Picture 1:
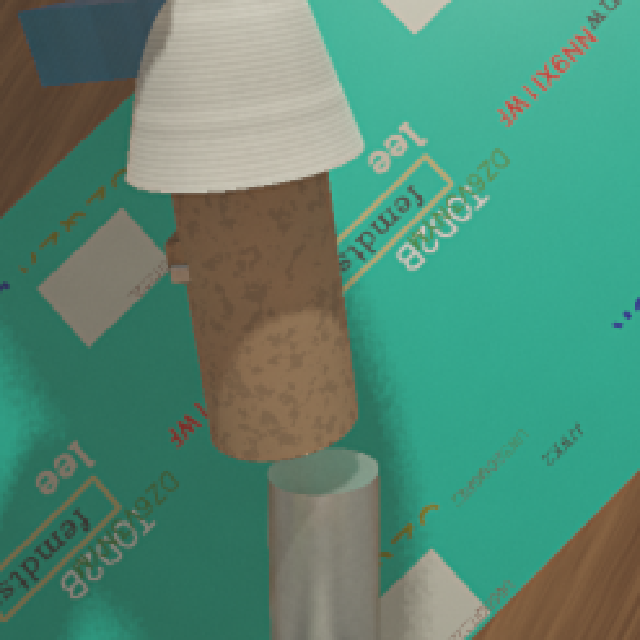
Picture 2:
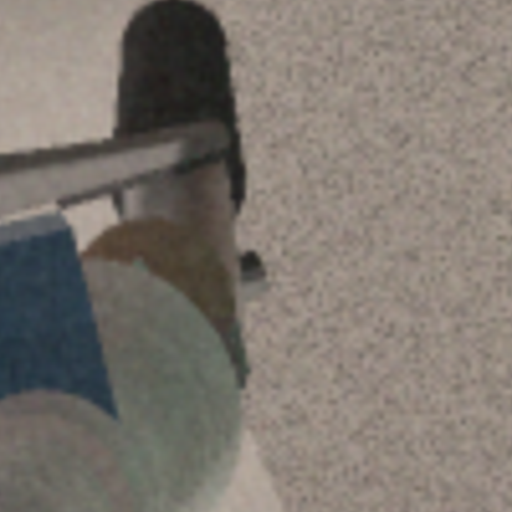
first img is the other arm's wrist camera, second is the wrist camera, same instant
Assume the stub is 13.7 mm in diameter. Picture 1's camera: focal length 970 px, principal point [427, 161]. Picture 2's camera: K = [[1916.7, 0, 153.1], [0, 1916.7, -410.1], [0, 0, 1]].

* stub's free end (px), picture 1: [323, 470]
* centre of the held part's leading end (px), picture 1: [285, 423]
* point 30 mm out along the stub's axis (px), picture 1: [320, 230]
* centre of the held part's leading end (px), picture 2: [151, 302]
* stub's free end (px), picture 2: [181, 312]
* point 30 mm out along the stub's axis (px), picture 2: [185, 430]
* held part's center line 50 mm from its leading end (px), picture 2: [52, 488]
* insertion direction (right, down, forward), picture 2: [0.00, 0.01, 1.00]
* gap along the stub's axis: 6.8 mm
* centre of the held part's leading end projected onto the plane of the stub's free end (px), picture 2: [152, 279]
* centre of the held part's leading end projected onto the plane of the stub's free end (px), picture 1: [286, 478]

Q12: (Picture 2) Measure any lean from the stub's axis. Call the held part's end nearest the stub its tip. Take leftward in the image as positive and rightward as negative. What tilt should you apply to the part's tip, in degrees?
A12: 9°

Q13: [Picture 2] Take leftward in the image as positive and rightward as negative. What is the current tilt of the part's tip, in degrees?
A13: -9°

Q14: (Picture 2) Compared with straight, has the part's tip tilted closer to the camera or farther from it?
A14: Farther from the camera.

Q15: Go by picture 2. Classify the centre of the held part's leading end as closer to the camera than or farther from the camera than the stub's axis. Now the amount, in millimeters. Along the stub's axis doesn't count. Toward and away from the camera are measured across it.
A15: closer, 3.6 mm

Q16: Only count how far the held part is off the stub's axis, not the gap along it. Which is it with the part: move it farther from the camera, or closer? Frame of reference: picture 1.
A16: Move it farther from the camera, 1.6 mm.

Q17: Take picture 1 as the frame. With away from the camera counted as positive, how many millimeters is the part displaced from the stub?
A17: -1.6 mm
